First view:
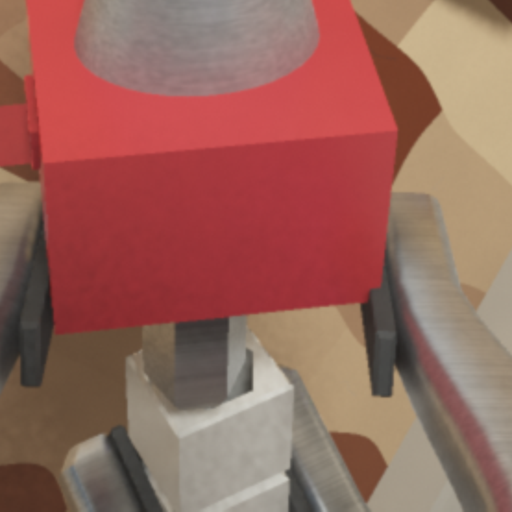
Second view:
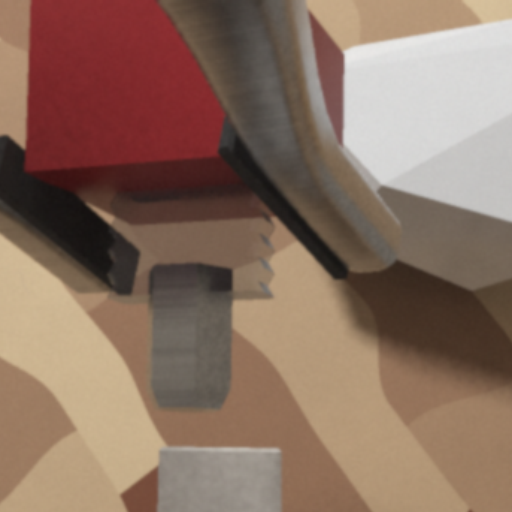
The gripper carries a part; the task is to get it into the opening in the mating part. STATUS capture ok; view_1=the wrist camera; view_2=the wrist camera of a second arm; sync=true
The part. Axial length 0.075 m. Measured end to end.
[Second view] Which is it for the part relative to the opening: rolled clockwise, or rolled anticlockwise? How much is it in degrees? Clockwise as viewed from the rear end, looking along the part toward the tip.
clockwise, 20.3 degrees

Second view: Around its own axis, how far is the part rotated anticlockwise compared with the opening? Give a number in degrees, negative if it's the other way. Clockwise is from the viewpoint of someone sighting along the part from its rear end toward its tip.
-20.3

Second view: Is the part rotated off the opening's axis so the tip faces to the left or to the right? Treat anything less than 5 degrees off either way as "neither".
neither

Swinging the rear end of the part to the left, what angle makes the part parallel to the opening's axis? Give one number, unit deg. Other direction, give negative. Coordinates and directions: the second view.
0.4

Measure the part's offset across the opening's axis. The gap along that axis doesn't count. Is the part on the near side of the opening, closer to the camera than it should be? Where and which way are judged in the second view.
Yes

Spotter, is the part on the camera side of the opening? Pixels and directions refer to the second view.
Yes
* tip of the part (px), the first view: [194, 381]
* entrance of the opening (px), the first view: [208, 369]
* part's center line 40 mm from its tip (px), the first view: [196, 65]
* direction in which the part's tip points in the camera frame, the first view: [-0.01, 0.79, 0.61]
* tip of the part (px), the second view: [187, 409]
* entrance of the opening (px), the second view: [220, 450]
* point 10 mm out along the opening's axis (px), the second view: [221, 361]
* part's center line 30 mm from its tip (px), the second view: [193, 140]
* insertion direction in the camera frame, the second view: [-0.01, 1.00, -0.09]
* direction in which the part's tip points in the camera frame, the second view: [-0.02, 1.00, -0.08]
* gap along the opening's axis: 4 mm
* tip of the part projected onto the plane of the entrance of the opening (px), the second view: [186, 448]
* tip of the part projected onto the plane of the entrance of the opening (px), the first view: [194, 408]
